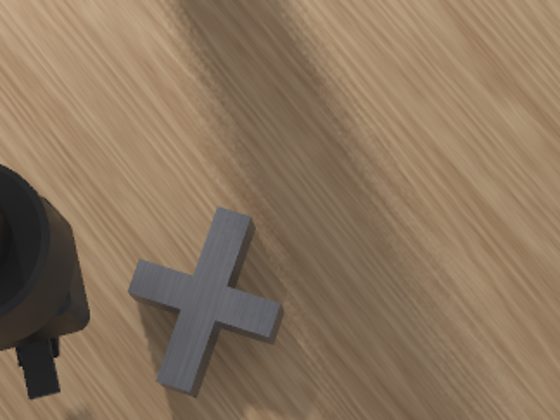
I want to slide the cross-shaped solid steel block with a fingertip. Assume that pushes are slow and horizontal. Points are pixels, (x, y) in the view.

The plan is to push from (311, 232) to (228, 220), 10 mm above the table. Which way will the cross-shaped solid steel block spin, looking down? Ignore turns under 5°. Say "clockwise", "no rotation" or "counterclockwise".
counterclockwise

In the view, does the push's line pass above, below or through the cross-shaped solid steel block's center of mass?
Above it

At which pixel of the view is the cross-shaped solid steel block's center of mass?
(207, 302)

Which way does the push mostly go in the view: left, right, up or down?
left
